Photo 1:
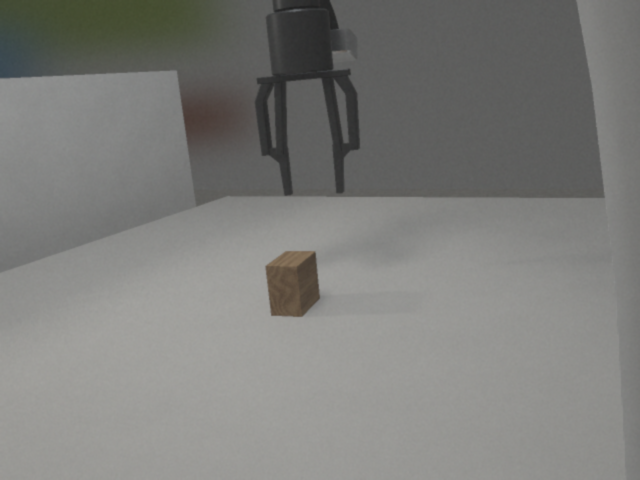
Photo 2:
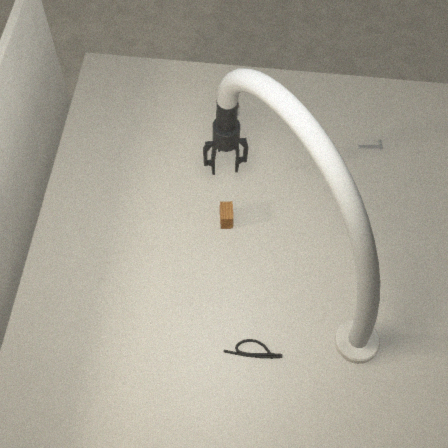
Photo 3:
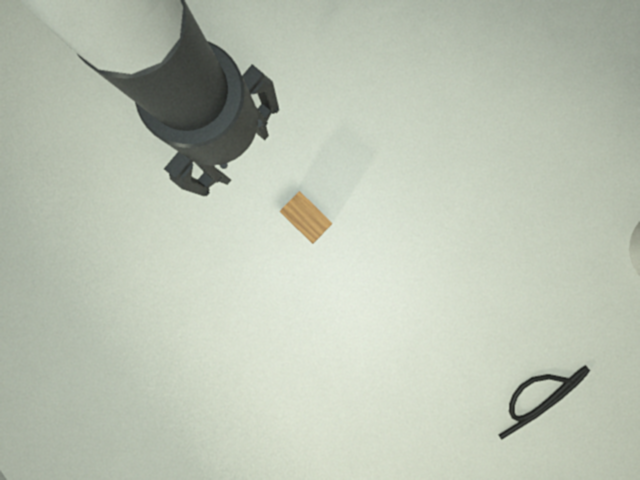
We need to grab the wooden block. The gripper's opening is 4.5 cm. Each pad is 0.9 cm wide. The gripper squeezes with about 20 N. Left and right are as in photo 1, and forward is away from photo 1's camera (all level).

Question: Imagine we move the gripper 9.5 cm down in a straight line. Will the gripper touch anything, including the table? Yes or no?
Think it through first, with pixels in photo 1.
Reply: Path of the gripper's tip: (314, 193) to (323, 288)
Height above the table: 8.6 cm to -0.9 cm
After 8.7 cm, a finger hits the table at (343, 282).
Answer: Yes
